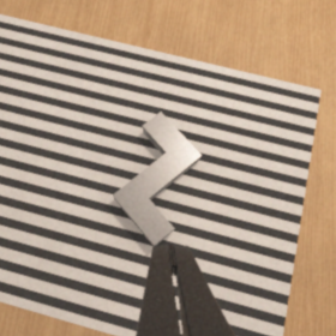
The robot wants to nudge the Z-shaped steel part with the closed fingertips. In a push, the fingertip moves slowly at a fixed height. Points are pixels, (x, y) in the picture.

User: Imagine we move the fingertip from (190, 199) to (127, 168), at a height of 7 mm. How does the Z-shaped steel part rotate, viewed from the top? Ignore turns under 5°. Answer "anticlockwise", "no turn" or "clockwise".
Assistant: clockwise
